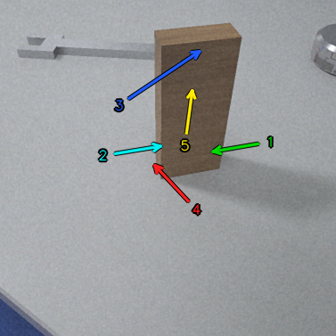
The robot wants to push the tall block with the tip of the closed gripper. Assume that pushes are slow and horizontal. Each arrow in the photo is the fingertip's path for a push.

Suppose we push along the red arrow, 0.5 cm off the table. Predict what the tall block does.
It slides, and turns clockwise by about 25° (seen from above).
